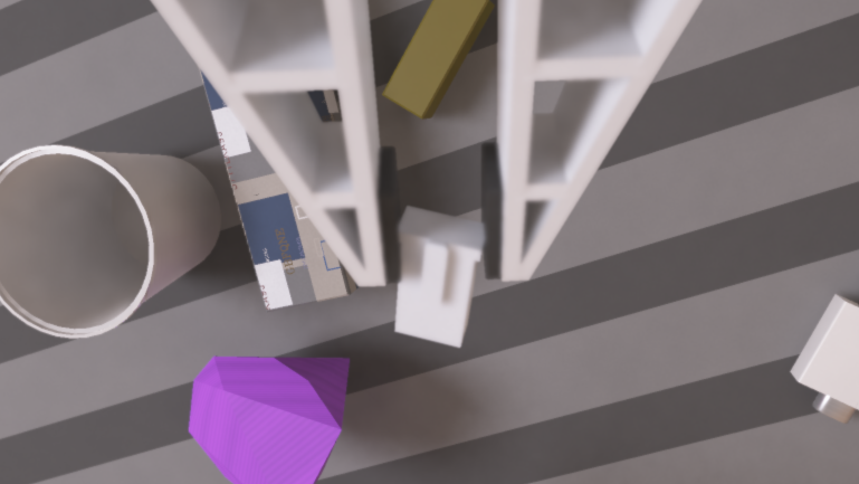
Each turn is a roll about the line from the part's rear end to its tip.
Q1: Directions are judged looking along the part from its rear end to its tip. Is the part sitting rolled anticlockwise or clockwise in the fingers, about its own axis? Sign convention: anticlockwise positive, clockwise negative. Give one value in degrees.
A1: -15
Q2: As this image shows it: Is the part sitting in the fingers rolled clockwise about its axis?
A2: Yes
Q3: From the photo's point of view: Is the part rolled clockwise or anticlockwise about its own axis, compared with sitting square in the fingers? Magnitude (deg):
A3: Clockwise, 15°
